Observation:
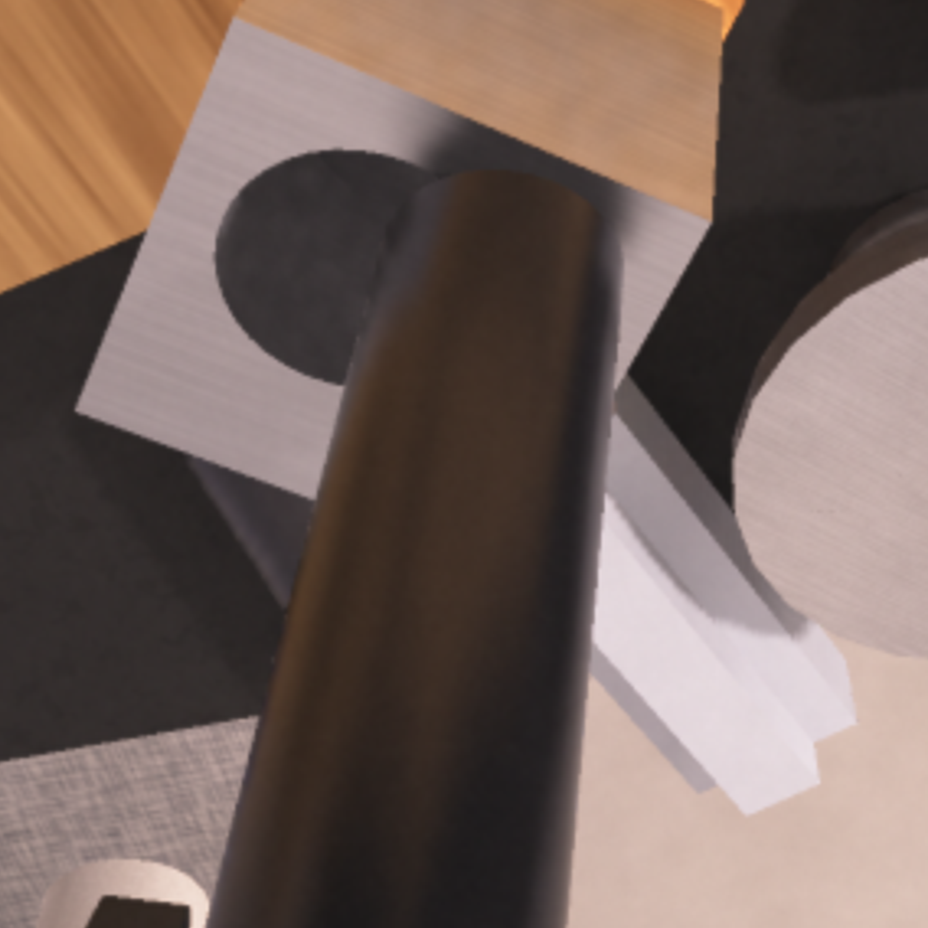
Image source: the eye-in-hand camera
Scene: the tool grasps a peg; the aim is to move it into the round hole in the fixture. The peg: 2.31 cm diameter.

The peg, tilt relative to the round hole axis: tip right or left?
Left
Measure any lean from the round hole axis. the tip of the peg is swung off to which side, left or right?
left
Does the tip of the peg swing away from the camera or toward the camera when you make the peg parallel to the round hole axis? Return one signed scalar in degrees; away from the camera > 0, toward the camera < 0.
6.3
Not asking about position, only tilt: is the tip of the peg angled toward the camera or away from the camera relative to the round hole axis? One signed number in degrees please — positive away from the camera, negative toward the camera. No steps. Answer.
-6.3
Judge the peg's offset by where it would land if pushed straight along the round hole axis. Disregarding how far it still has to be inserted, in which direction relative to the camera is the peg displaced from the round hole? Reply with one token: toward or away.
toward
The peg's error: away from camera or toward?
Toward the camera.
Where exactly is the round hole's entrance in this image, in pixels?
(358, 273)
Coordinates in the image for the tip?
(505, 253)
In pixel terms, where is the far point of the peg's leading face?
(481, 324)
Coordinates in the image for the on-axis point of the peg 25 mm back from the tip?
(473, 438)
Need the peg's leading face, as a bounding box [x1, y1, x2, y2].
[405, 174, 604, 328]
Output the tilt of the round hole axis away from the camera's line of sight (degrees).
34.8
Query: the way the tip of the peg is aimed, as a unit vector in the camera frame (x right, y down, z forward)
[-0.02, -0.58, 0.81]
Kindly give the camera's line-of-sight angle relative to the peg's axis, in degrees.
39.6
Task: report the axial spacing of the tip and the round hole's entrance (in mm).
3
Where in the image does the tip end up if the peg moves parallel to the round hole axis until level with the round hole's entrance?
(509, 237)
